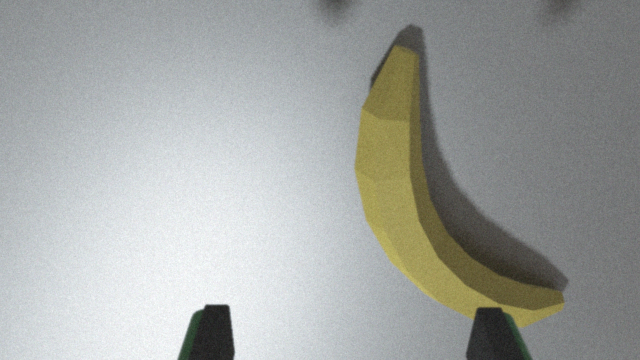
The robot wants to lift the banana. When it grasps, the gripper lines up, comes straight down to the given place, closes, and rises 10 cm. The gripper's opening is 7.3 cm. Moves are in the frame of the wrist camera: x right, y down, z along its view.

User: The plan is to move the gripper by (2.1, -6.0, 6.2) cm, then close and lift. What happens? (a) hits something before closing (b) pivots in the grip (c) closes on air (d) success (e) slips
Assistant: d

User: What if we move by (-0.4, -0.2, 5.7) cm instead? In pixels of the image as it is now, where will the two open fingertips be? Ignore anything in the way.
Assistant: (248, 282) and (418, 284)

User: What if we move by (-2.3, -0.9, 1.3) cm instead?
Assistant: (170, 290) and (388, 292)

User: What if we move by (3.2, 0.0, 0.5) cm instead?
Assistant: (337, 324) and (566, 326)

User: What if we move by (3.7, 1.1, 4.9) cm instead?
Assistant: (344, 317) and (521, 319)
